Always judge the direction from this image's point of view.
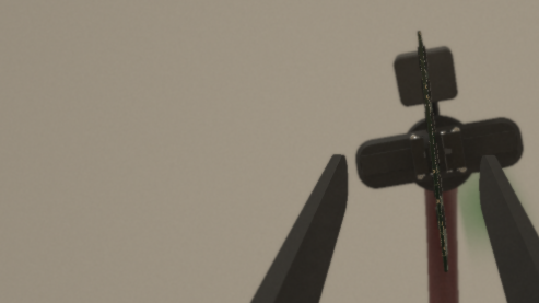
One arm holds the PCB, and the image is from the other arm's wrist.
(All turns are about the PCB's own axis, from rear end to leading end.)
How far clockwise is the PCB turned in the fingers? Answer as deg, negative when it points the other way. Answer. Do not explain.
3
